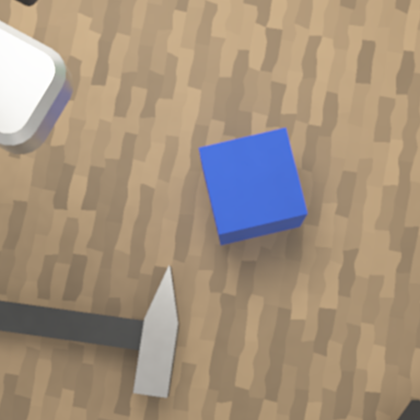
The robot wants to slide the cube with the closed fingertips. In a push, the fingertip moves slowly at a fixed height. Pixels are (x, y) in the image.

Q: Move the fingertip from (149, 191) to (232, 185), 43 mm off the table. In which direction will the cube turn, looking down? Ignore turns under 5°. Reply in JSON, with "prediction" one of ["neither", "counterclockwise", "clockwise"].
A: {"prediction": "neither"}
